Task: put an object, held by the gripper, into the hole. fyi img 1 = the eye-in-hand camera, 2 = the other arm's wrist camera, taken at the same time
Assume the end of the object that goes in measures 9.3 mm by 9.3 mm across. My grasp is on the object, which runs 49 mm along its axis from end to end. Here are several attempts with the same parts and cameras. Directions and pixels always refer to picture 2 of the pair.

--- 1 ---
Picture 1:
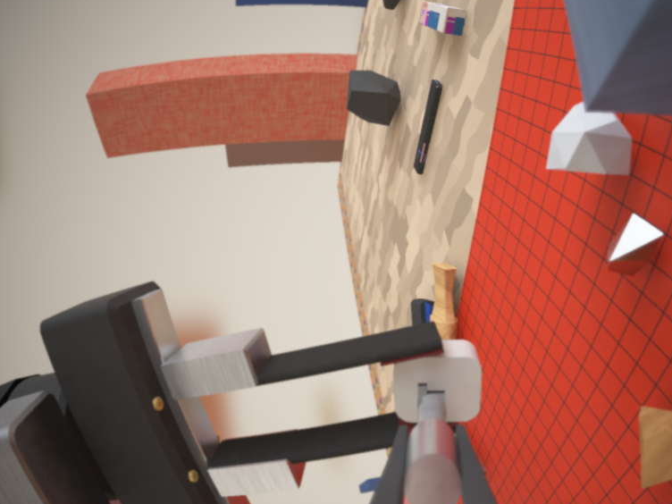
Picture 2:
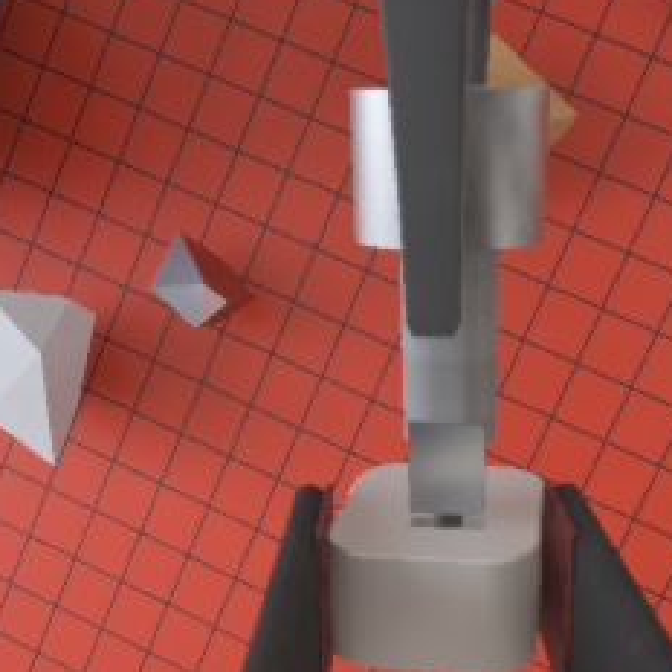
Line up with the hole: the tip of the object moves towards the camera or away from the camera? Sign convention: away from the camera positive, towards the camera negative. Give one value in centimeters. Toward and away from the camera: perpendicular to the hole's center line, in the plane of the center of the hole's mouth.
0.0
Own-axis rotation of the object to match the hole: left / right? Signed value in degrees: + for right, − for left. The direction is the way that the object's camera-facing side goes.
0
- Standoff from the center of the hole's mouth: 0.2 cm

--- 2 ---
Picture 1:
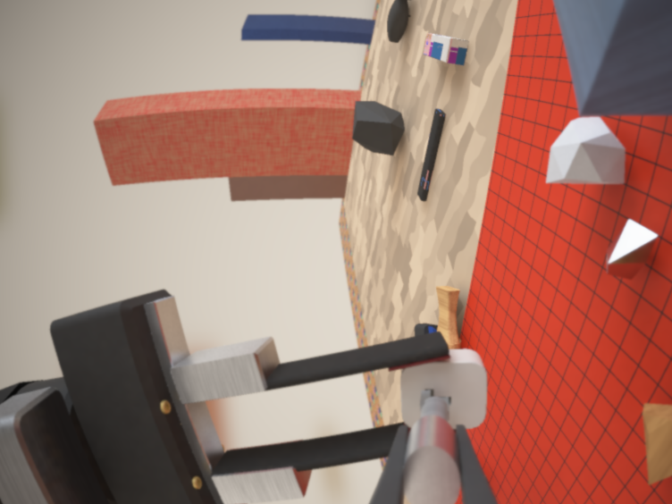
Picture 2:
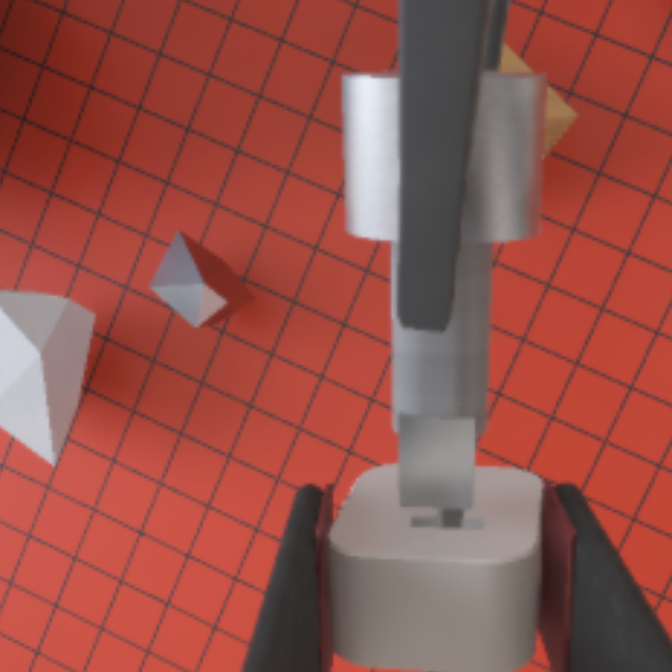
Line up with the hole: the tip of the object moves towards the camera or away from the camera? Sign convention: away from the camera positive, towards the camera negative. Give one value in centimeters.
0.1
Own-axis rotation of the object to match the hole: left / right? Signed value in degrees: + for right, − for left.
-3
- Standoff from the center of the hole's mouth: 0.3 cm

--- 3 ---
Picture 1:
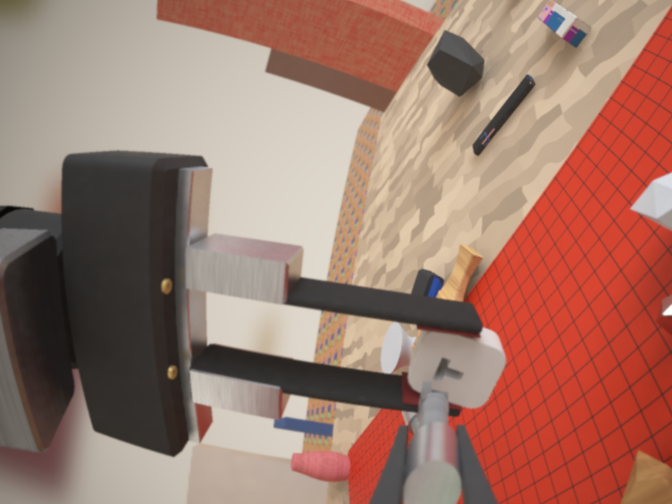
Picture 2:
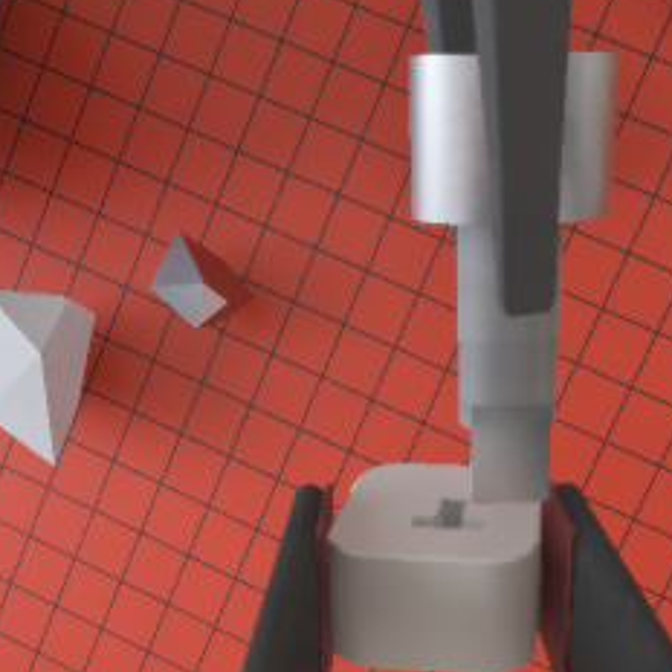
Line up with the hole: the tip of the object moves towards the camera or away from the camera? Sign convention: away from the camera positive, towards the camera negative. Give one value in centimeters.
0.4
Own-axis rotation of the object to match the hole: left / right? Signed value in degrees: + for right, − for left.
-11
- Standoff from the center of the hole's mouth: 0.5 cm

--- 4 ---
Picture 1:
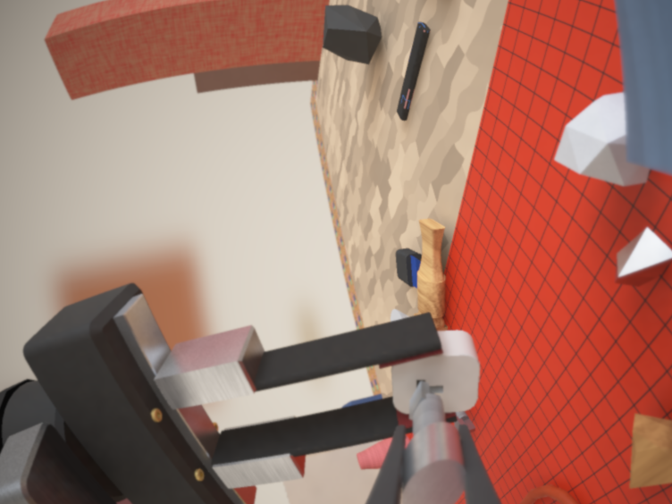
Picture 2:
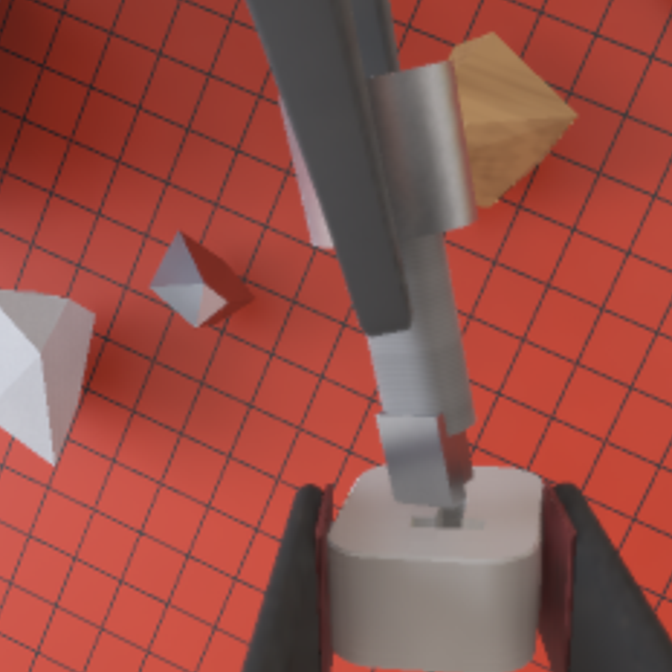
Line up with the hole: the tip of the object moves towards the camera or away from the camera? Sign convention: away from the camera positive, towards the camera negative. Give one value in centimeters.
0.1
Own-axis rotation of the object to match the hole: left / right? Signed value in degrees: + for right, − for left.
27
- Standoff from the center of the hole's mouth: 0.4 cm

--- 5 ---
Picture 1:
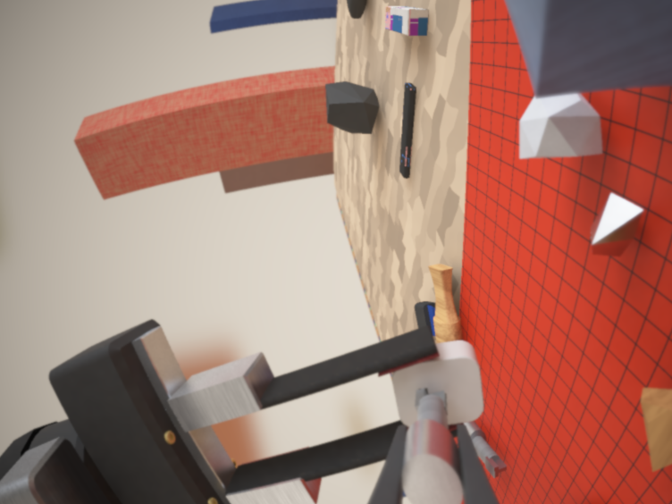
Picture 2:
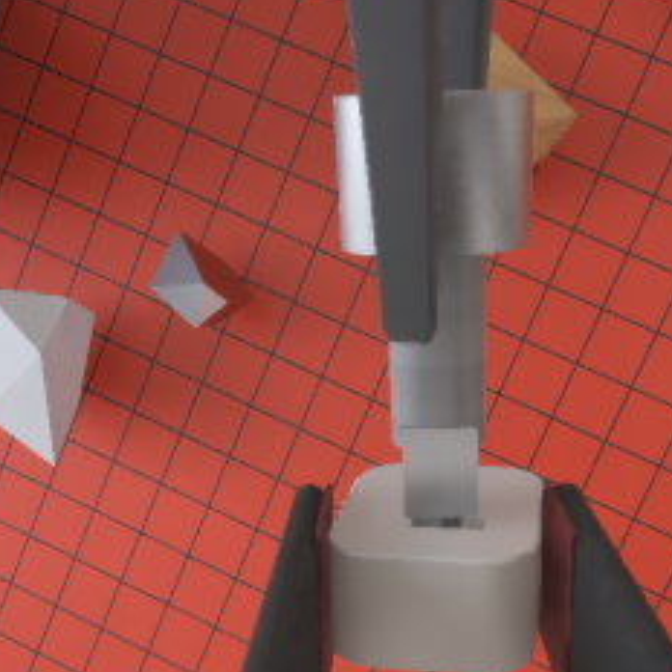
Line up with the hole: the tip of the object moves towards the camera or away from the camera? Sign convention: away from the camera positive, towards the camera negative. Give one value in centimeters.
0.0
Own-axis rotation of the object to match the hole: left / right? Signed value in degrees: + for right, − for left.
-9
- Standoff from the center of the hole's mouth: 0.1 cm

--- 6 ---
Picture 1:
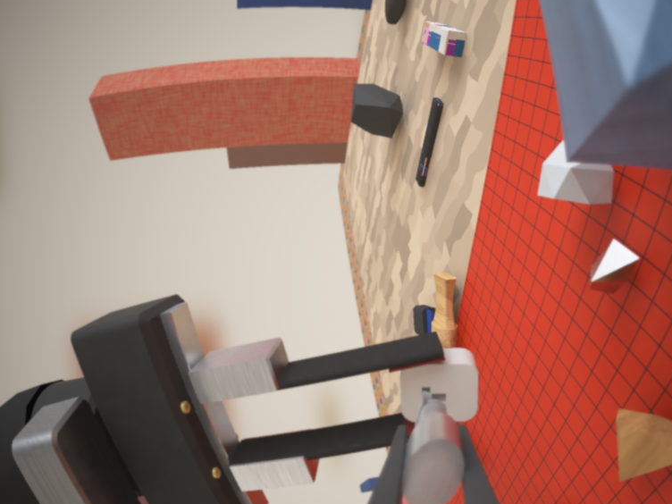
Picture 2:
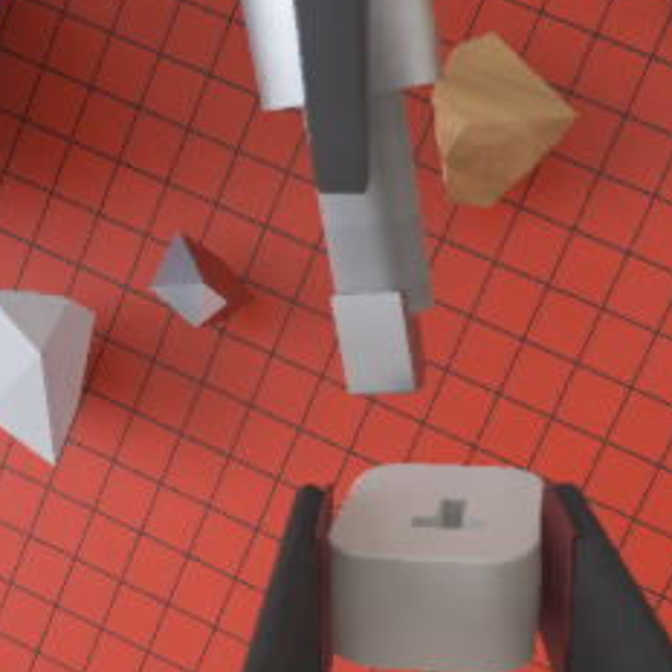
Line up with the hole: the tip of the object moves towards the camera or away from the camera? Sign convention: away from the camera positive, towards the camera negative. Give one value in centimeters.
0.0
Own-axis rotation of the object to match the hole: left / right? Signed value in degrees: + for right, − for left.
18
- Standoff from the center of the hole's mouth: 1.8 cm
